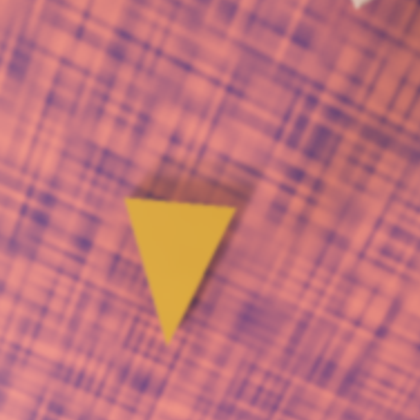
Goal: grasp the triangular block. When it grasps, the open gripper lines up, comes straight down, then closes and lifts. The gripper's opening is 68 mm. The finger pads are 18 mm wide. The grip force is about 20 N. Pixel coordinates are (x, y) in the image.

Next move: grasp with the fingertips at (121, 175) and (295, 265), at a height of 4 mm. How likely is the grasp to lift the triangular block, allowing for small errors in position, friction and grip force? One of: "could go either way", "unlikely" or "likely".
could go either way
